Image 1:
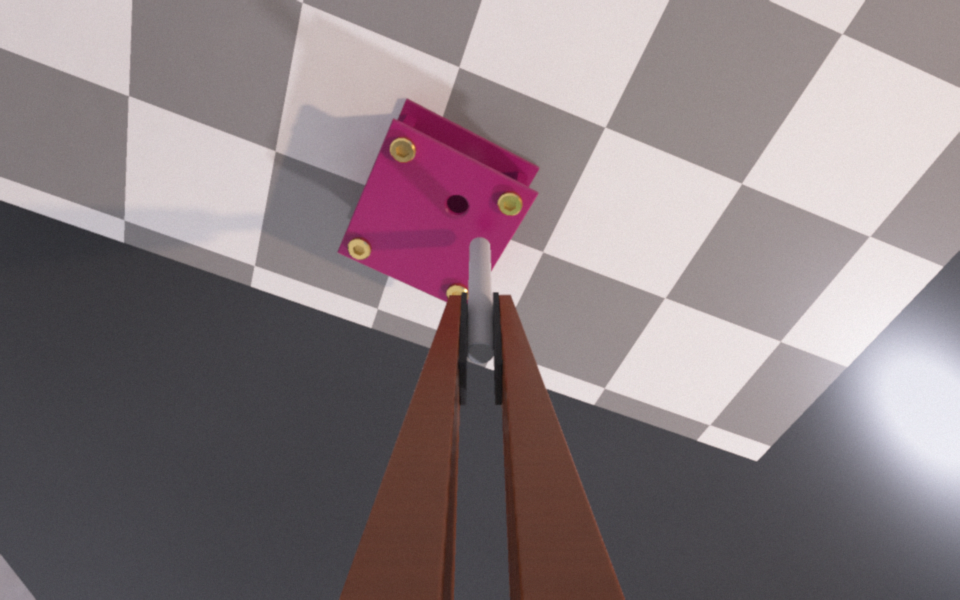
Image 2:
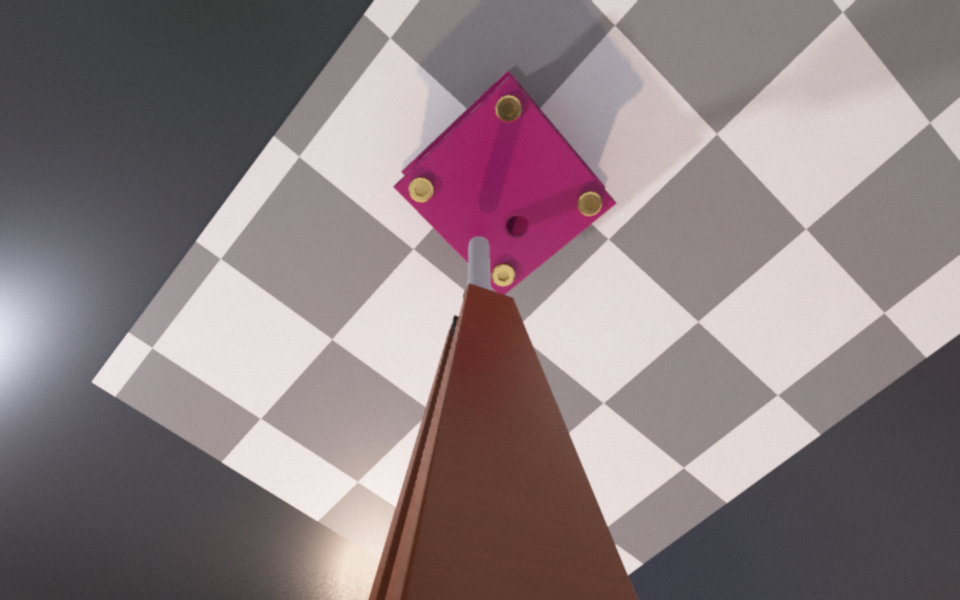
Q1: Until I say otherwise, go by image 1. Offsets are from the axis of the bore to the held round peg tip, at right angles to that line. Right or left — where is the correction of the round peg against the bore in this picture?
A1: Left
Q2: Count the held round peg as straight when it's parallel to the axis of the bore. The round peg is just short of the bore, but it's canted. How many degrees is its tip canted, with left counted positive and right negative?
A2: +4.8°
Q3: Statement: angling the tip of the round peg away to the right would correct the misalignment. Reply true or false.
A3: true
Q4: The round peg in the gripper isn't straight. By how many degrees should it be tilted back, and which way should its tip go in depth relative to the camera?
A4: 4.2°, tip toward the camera
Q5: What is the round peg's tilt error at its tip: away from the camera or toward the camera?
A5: The tip is off by 4.2° away from the camera.
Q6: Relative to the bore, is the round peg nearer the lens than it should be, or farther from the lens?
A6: Farther
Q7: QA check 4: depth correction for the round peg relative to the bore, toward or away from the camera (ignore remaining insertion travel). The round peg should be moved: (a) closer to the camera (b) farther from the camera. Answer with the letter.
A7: a
